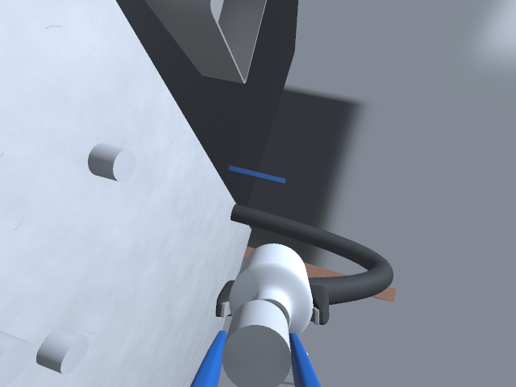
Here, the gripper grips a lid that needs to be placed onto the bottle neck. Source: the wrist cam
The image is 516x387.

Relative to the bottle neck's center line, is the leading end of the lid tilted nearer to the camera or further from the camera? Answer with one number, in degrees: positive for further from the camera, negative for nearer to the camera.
+1

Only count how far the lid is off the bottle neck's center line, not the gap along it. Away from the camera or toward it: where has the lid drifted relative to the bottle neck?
Away from it

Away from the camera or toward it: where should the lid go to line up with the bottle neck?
Toward it

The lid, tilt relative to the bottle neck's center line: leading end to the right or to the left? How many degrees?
Left, 3 deg
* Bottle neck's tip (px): [268, 319]
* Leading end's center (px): [259, 327]
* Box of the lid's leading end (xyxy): [230, 299, 287, 355]
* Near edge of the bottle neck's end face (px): [271, 299]
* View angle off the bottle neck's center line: 28 deg
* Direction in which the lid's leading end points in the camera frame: [0.05, -0.04, 1.00]

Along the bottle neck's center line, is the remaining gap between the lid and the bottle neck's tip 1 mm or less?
No
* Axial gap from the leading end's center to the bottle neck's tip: 7.4 mm
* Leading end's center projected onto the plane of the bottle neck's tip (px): [260, 319]
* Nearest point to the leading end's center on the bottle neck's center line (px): [267, 327]
